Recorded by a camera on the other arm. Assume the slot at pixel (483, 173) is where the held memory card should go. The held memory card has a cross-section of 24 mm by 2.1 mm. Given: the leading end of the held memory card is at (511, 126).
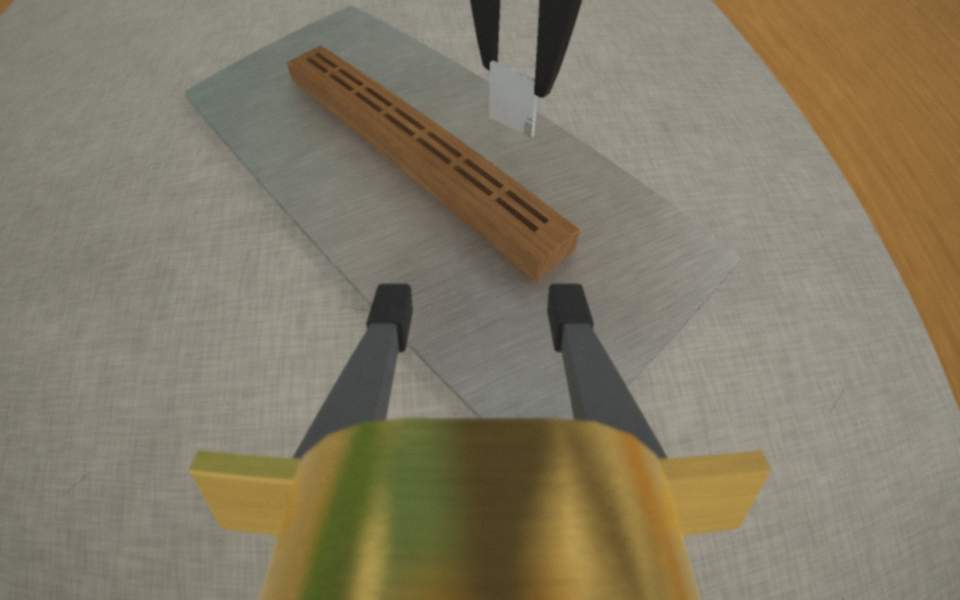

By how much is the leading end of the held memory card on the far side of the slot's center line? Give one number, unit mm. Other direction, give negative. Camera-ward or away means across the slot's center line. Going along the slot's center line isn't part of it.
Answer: 14.4

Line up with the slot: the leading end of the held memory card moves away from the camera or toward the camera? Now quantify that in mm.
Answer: Toward, 14.4 mm

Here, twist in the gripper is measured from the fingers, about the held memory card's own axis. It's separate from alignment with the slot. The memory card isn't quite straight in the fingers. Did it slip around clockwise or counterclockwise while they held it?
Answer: It slipped around counterclockwise, 6 degrees.

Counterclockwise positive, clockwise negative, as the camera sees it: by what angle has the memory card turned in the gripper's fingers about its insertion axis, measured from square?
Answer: 6°

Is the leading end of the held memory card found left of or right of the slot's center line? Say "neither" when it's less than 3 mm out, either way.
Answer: Right

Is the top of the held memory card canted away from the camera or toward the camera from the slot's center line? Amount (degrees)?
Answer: 0°

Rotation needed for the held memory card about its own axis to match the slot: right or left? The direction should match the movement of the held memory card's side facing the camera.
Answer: Left

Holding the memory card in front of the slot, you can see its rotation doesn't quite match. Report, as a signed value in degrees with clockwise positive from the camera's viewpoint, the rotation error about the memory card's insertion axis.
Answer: -10 degrees
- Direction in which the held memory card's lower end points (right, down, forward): [0.00, 0.52, 0.85]
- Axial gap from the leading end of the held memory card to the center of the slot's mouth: 17.4 mm
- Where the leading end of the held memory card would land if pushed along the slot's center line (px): (509, 153)
